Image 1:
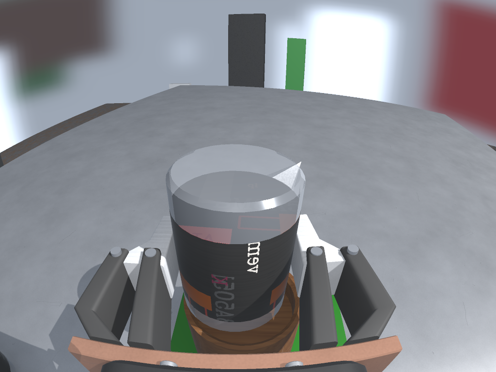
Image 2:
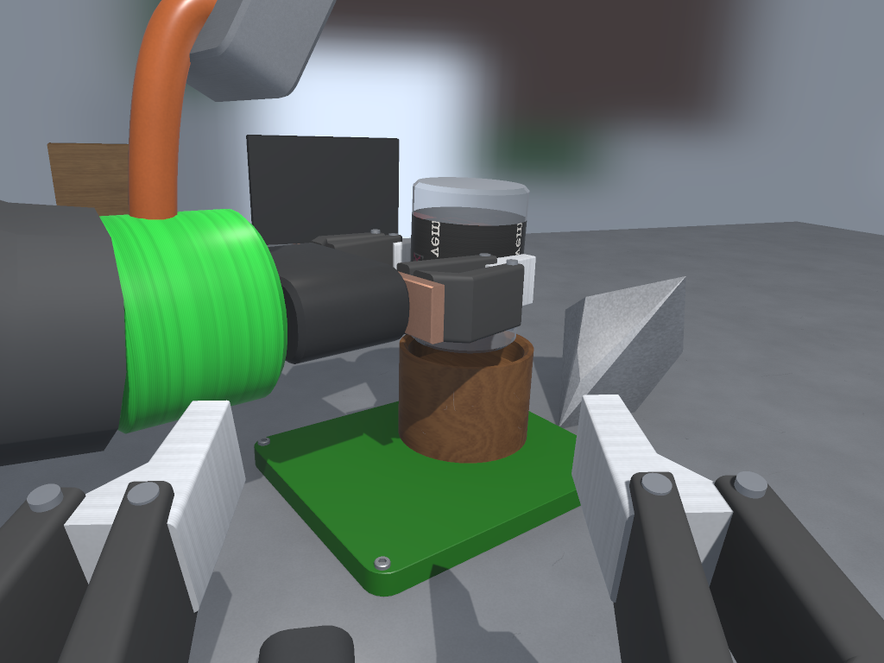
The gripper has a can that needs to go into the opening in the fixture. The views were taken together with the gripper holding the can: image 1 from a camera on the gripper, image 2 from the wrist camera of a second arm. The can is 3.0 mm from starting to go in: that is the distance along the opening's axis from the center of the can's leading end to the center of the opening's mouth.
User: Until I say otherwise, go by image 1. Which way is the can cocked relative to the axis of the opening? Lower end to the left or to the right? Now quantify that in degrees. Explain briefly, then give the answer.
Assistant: Lower end at x=234, y=291
50 mm back along its center line: x=234, y=215
If it were straight, that would be at x=231, y=215
The difference has a component of 3.4 px to the right
At about 2.43 px/mm, that's 3.4 / 2.43 = 1.4 mm
Its tail end leans asin(1.4 / 50) = 2° that way, so its lower end points to the left
Answer: left, 2 degrees

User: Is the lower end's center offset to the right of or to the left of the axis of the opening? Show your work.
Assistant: Lower end at x=234, y=291, opening at x=243, y=297
Gap along the axis ≈ 3.0 mm
Pushed straight in, it lands at x=234, y=295
Its miss has a component of 9.1 px to the left
Scale that way ≈ 1.87 px/mm
Offset = 9.1 / 1.87 = 4.9 mm
Answer: left
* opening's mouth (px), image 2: x=466, y=344
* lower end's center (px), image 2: x=461, y=335
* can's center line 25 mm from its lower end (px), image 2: x=464, y=285
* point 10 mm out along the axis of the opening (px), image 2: x=467, y=324
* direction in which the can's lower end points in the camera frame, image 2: [-0.05, 0.94, 0.33]
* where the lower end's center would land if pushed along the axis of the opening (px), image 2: x=461, y=341

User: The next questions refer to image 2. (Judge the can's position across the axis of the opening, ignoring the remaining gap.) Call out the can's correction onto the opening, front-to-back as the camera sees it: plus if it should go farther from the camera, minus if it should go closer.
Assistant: -4.5 mm

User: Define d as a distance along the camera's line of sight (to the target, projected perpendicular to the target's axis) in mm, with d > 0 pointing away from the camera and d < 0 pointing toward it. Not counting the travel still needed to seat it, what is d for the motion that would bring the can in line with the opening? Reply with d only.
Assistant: -4.5

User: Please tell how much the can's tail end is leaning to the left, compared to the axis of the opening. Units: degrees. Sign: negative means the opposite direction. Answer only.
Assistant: -1
